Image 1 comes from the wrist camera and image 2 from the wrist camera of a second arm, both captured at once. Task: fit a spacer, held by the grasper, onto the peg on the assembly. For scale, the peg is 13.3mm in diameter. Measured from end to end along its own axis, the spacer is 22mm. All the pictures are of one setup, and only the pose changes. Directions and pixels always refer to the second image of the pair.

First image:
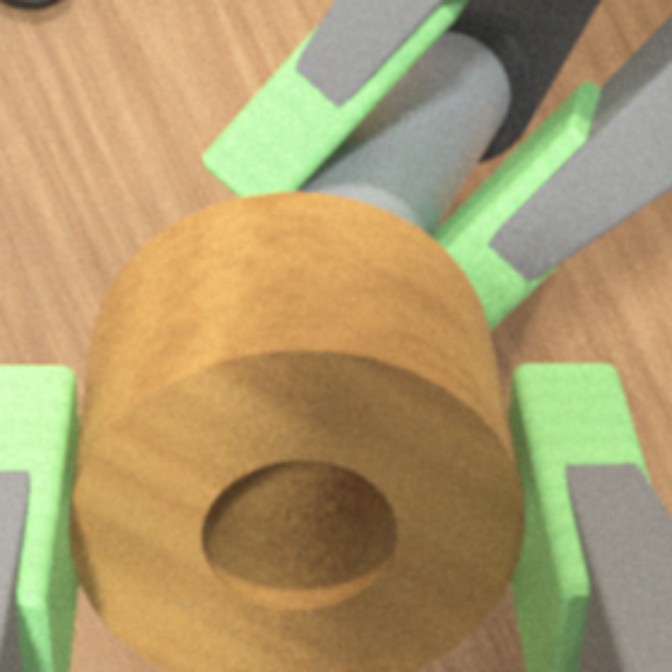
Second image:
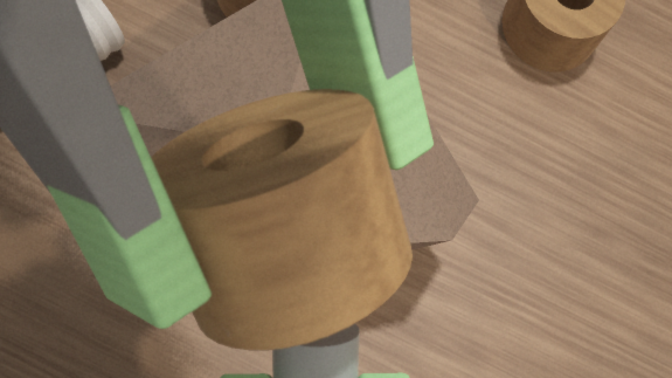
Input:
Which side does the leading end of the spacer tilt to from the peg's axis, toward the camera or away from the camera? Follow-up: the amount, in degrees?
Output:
13° away

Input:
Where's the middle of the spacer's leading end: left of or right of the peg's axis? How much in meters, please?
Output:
0.0020 m left
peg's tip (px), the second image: (316, 329)
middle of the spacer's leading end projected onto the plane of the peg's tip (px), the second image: (302, 333)
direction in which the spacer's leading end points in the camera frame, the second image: [0.27, 0.78, 0.56]

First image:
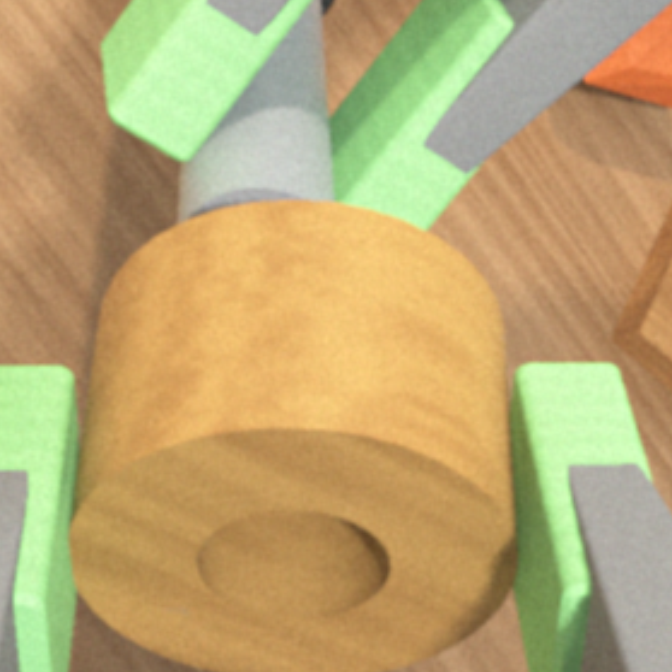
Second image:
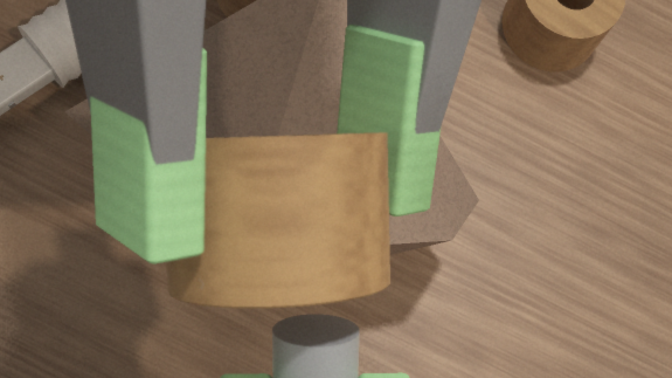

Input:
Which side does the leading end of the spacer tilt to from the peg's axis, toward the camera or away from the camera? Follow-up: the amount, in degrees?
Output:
9° toward

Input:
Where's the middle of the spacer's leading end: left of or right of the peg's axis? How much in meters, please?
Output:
0.0054 m left
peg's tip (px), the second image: (316, 329)
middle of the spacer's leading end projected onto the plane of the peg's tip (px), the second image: (280, 326)
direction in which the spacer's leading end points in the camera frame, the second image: [0.03, 0.97, 0.23]

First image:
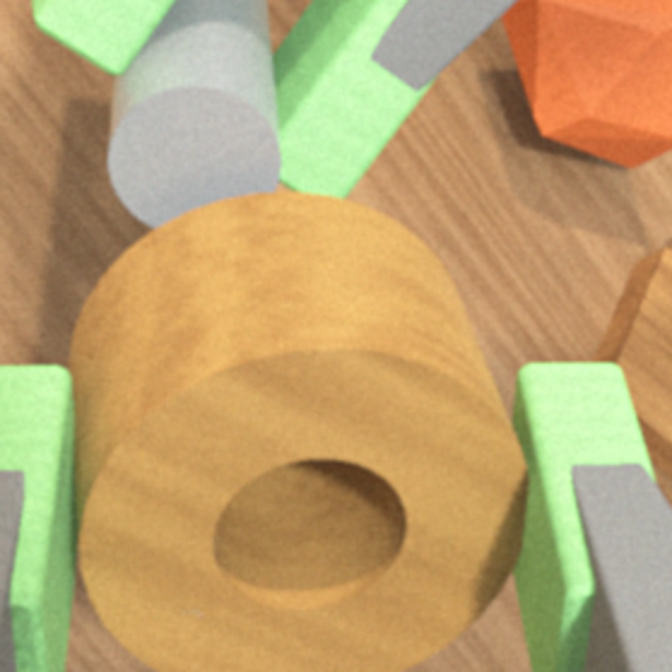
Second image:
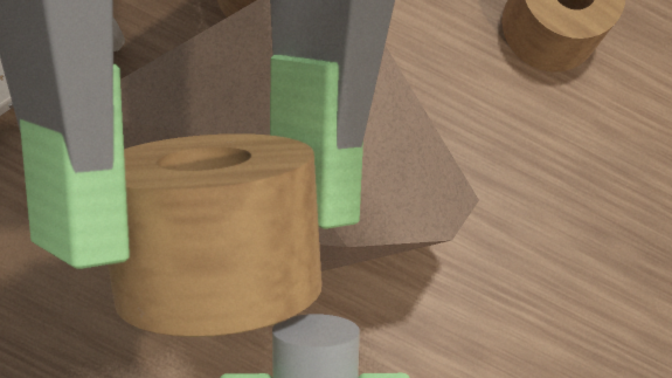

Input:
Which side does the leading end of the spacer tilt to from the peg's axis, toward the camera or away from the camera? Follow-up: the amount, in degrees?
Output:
3° away

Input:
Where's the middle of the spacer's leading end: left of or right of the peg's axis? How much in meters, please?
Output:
0.0149 m left
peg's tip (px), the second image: (316, 329)
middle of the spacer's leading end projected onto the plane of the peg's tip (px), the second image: (220, 304)
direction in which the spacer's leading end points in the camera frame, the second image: [0.04, 0.90, 0.43]

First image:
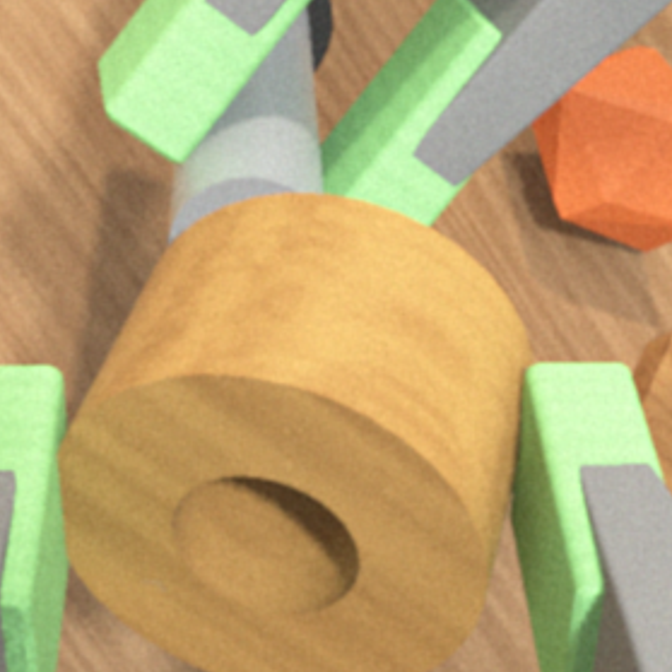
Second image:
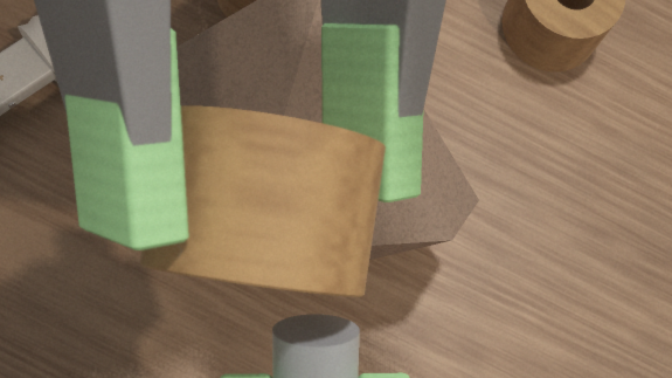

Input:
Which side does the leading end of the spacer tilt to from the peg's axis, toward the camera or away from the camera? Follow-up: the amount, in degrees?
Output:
17° toward

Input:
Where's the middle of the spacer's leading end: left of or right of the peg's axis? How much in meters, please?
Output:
0.0093 m left
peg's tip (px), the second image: (316, 329)
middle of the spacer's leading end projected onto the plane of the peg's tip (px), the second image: (254, 329)
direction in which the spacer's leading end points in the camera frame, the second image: [-0.14, 0.99, 0.09]

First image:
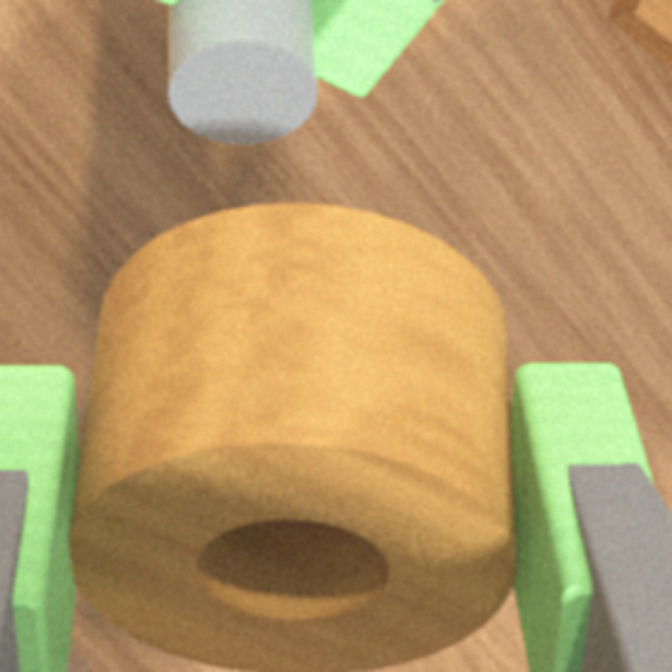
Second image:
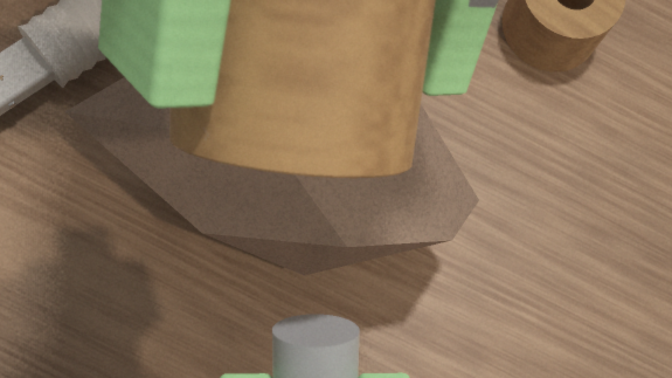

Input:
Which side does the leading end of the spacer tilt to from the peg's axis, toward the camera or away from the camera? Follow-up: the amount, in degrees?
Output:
1° toward

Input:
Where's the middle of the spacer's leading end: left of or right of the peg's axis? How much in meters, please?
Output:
0.0036 m left
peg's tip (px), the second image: (316, 329)
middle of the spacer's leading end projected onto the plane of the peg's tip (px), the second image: (292, 335)
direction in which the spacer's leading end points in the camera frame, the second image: [-0.12, 0.93, 0.36]

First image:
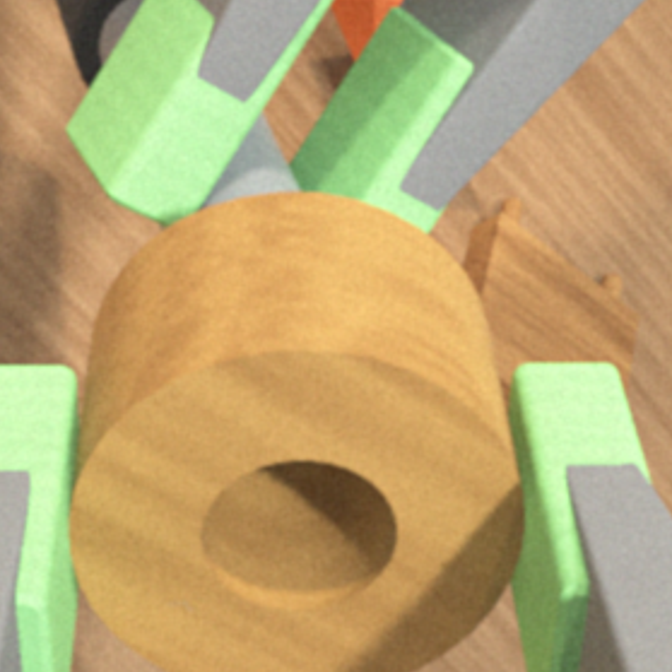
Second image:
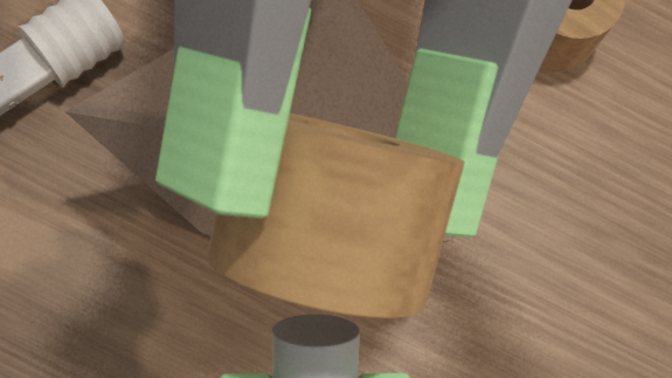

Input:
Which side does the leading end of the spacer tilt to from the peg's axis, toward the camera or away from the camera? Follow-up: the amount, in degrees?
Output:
5° toward

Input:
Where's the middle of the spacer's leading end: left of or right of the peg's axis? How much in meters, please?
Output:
0.0001 m right
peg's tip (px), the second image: (316, 329)
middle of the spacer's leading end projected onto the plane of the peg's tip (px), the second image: (316, 329)
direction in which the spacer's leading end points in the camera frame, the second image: [-0.23, 0.93, 0.28]
